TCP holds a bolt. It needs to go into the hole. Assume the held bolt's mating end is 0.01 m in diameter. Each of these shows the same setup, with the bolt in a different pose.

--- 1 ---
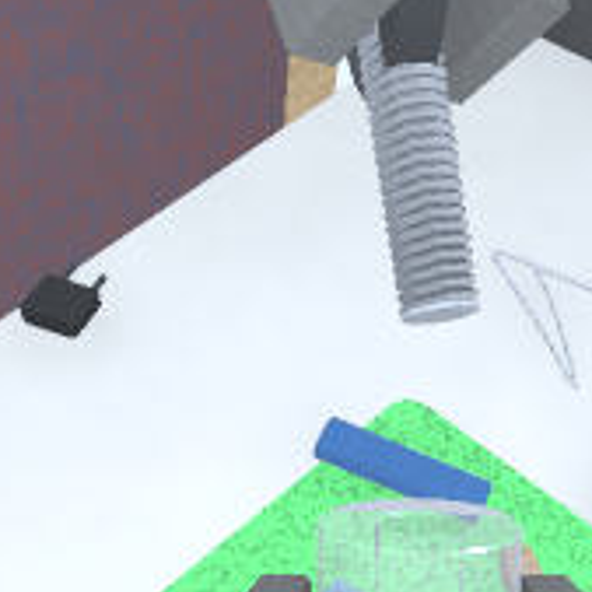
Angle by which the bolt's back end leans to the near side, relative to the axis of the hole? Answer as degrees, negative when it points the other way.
-12

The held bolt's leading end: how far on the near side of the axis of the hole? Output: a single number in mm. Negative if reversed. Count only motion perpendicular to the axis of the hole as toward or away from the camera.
-0.1
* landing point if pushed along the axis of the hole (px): [433, 521]

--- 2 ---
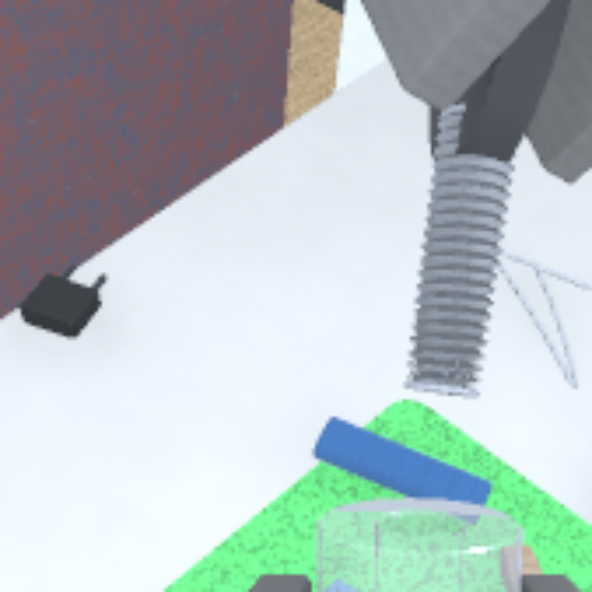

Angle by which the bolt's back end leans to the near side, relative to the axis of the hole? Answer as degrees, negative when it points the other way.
-8

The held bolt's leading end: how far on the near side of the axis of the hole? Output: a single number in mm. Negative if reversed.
-2.9
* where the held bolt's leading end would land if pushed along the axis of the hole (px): [436, 516]

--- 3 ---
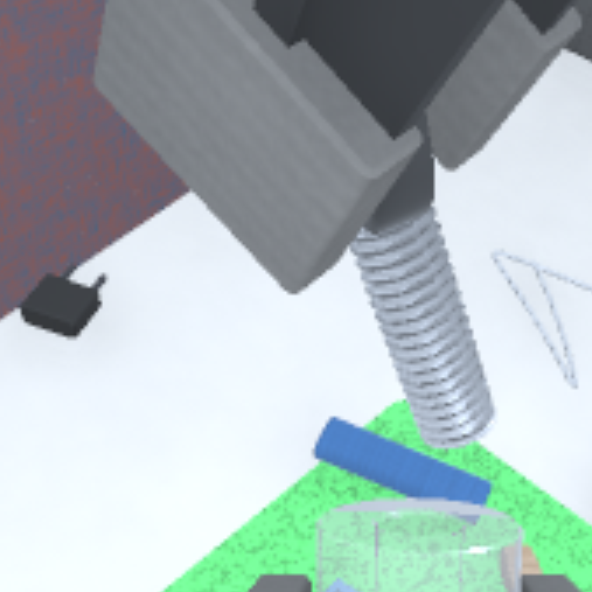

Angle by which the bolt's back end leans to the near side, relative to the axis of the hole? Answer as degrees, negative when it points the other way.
25

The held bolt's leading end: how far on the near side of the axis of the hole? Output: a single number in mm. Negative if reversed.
-0.6
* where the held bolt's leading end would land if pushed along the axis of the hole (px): [454, 521]

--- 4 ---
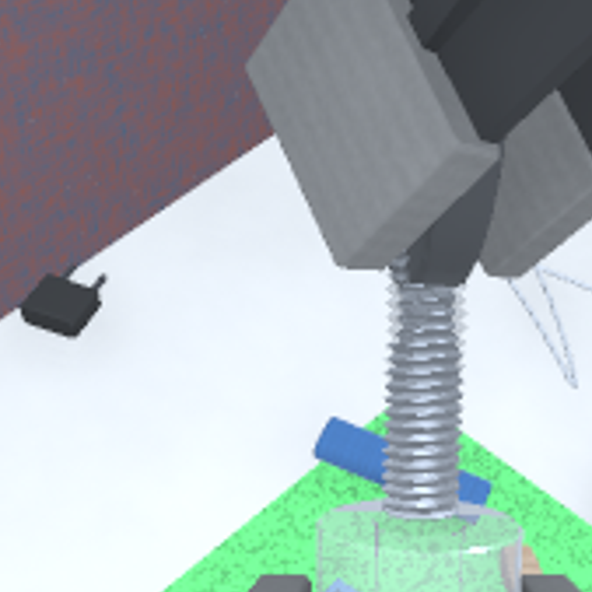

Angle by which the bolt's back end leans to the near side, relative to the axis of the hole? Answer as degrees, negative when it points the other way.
0

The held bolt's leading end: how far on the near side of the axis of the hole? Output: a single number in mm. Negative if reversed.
0.0
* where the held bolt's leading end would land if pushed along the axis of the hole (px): [419, 521]

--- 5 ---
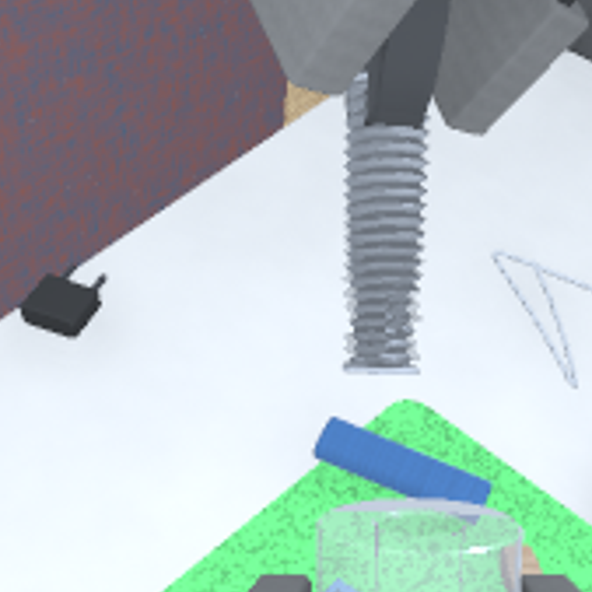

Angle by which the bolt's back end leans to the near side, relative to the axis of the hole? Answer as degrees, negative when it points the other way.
-2

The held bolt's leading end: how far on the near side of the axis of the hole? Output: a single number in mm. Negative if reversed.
-2.1
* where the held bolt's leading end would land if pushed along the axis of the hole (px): [378, 516]

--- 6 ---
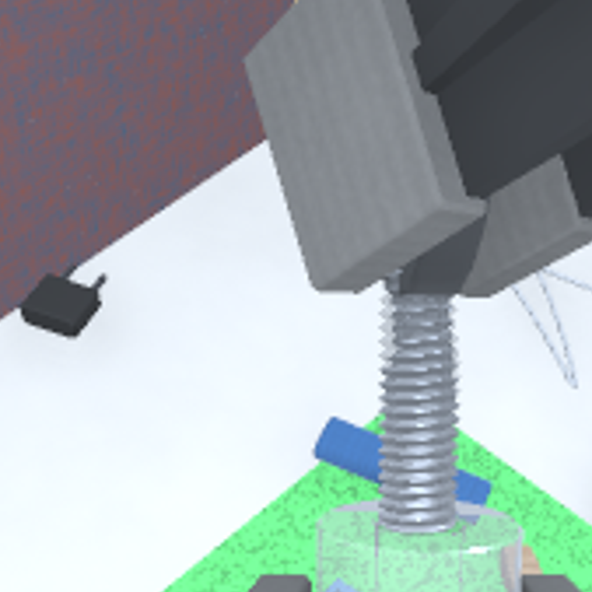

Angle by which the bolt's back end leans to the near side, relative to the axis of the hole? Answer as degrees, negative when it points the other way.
-1

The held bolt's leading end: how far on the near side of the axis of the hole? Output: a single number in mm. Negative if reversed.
2.3
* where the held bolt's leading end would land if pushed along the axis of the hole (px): [416, 526]
